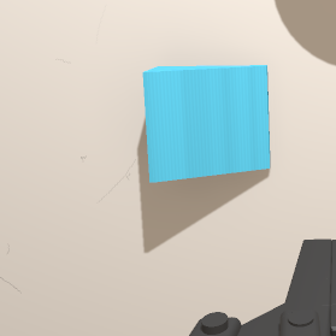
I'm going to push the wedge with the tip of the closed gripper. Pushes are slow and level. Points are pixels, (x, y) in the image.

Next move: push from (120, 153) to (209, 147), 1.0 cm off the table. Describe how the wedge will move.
It slides, and turns counterclockwise by about 35° (seen from above).
